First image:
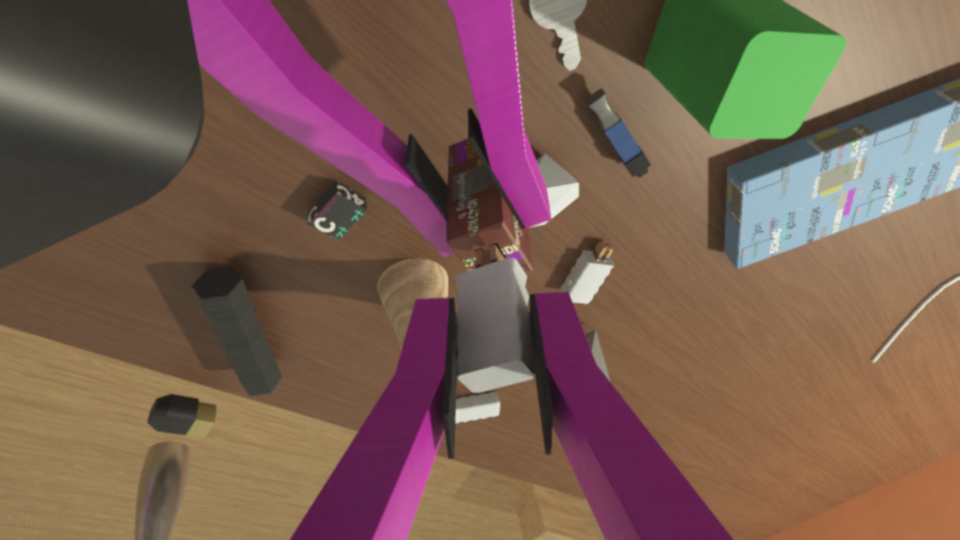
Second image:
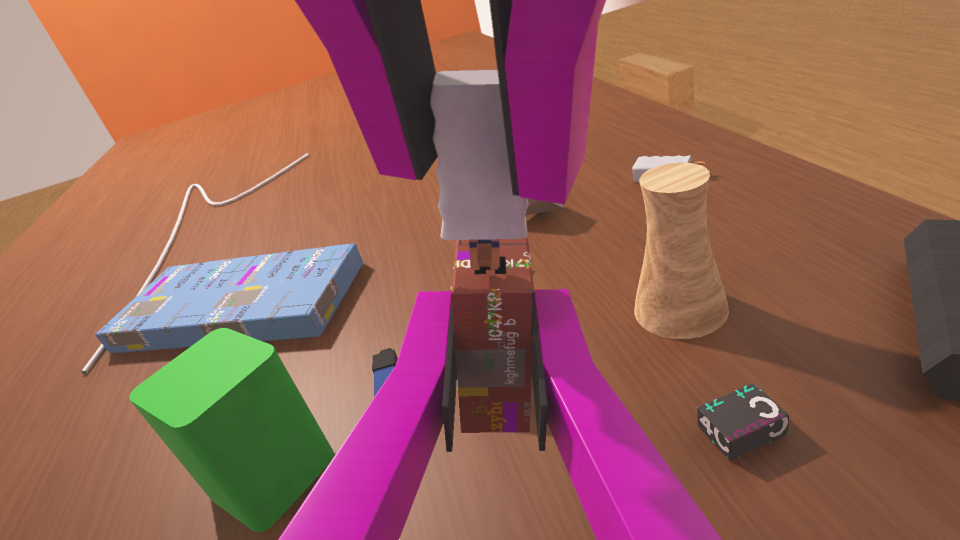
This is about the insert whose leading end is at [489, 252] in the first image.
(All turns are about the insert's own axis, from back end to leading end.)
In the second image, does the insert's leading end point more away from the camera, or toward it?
away
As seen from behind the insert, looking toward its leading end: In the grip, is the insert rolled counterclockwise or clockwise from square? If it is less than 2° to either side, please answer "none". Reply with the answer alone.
counterclockwise
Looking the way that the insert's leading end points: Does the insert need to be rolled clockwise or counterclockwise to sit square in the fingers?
clockwise
